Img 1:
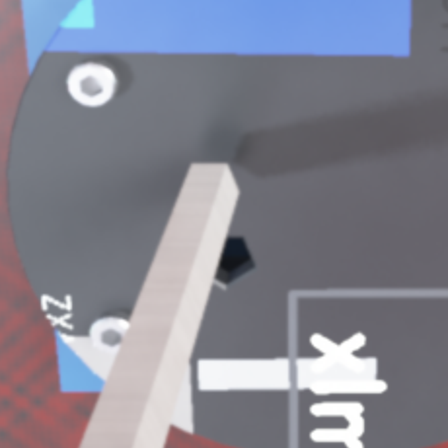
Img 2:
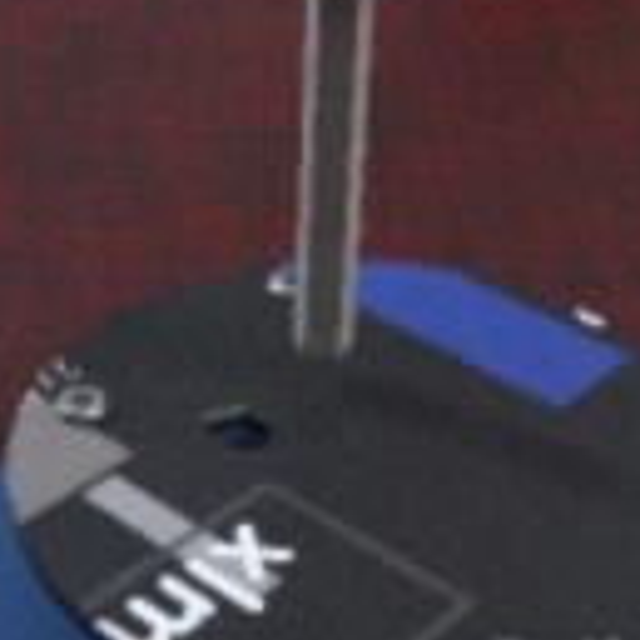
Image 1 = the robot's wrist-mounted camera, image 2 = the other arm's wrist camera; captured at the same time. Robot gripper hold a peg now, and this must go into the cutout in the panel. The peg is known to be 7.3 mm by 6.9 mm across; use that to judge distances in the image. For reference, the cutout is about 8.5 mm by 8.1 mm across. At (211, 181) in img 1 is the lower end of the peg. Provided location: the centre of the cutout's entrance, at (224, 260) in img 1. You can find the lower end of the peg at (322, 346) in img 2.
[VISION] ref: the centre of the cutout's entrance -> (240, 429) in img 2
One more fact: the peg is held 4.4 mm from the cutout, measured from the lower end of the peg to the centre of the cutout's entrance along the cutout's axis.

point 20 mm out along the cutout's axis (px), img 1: (195, 369)
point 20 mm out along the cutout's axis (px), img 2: (250, 288)
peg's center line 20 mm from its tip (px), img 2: (329, 207)
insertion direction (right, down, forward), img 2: [-0.06, 0.83, 0.55]
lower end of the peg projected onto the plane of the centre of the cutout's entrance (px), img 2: (319, 375)
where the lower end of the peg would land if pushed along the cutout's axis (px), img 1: (217, 163)
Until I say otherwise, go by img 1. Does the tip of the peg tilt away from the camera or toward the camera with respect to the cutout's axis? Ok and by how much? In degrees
2.1° toward
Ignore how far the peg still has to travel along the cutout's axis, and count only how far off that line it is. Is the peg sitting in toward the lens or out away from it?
in
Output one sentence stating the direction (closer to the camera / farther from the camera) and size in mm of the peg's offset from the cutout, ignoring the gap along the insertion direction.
The peg is 15.0 mm closer to the camera.
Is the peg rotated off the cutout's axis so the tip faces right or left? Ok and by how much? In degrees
0.7° right
